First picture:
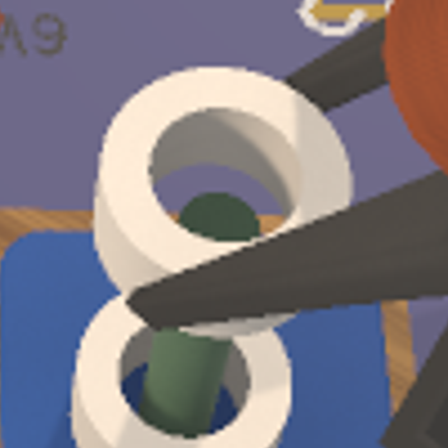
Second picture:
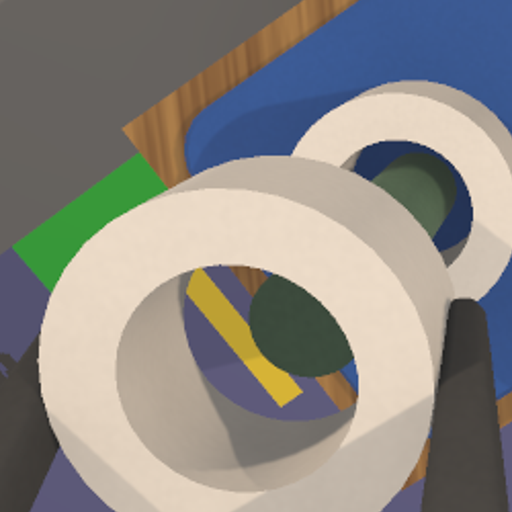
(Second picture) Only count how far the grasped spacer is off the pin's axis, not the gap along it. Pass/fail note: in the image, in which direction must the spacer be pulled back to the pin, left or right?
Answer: Right
